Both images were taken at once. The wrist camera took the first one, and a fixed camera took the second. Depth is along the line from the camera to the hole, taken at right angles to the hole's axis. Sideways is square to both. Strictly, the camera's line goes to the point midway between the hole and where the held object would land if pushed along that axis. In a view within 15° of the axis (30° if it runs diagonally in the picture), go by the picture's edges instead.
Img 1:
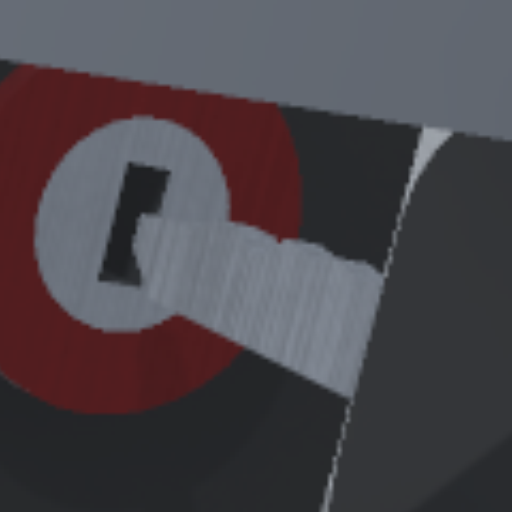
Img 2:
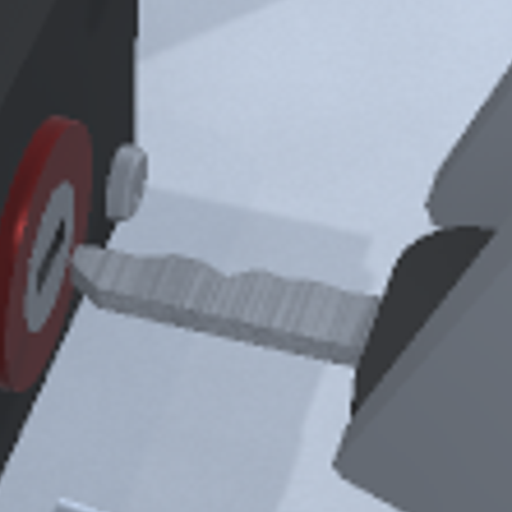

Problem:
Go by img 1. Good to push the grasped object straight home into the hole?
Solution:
Yes. It's lined up and straight, so slide it straight in.
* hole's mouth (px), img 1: [133, 225]
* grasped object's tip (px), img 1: [153, 233]
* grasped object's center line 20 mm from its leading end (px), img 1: [348, 324]
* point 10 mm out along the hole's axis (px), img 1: [224, 267]
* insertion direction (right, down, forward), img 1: [-0.58, -0.24, 0.78]
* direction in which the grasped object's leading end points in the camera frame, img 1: [-0.57, -0.24, 0.78]
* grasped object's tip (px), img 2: [74, 263]
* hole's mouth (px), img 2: [50, 256]
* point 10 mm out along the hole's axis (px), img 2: [171, 284]
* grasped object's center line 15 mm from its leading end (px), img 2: [257, 305]
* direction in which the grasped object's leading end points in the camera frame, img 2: [-0.94, -0.21, 0.27]
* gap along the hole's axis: 2.0 mm
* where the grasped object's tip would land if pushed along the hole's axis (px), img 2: [50, 257]
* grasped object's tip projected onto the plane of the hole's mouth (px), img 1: [136, 225]
